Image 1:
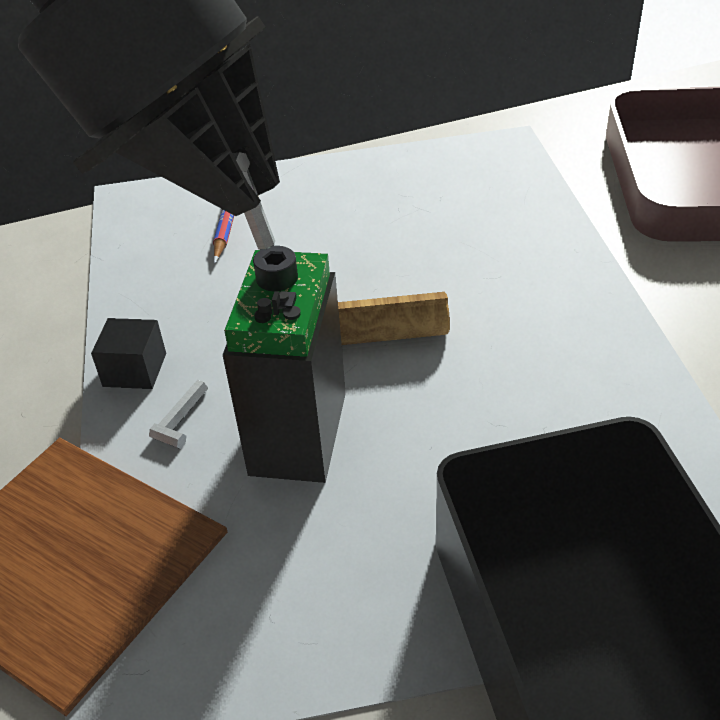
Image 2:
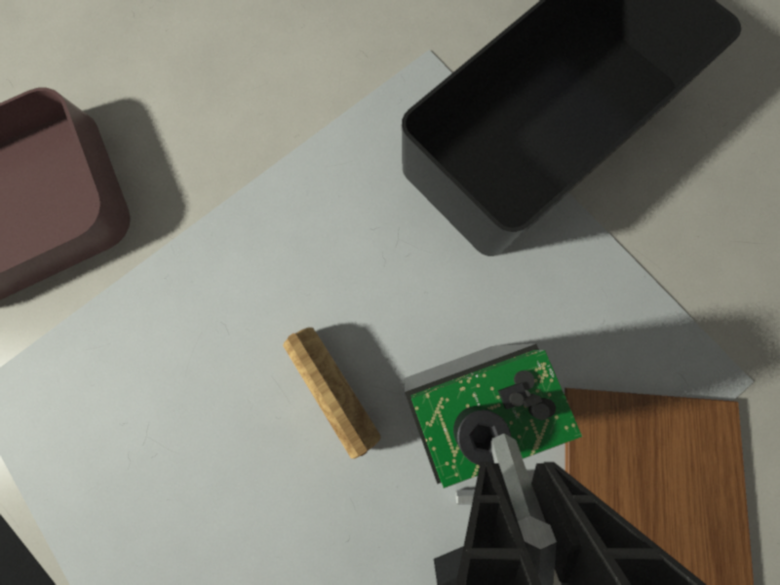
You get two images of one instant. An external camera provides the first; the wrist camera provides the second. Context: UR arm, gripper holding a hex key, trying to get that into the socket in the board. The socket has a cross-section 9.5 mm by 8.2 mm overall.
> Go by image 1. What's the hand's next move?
Swing the hex key's rear end 12° right and 17° closer to the camera, pivoting on its leading end. Twist it 20° counterclockwise, as seen from its rear end. Move the hex key 2.4 mm right and 3.4 mm farther from the camera. Then slide it straight in.
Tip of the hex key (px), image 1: (267, 246)
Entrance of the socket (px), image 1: (274, 257)
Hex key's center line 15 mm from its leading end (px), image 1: (255, 215)
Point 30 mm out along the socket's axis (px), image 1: (266, 201)
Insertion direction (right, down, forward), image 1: [0.05, 0.72, 0.69]
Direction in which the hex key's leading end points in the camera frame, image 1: [0.30, 0.84, 0.46]
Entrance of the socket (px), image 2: (484, 438)
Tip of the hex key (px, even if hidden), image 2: (503, 444)
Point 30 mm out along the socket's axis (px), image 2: (508, 464)
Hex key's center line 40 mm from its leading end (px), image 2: (535, 552)
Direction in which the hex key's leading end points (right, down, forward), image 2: [0.14, -0.18, 0.97]
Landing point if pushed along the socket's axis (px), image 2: (496, 437)
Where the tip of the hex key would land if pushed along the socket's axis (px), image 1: (269, 263)
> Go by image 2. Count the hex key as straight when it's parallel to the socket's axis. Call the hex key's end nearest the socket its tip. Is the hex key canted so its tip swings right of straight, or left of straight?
Right
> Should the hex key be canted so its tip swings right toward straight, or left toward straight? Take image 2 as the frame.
Left
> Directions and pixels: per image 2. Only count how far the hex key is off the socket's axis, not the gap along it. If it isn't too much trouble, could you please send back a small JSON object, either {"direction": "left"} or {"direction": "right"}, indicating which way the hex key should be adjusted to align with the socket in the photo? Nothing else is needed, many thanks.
{"direction": "left"}
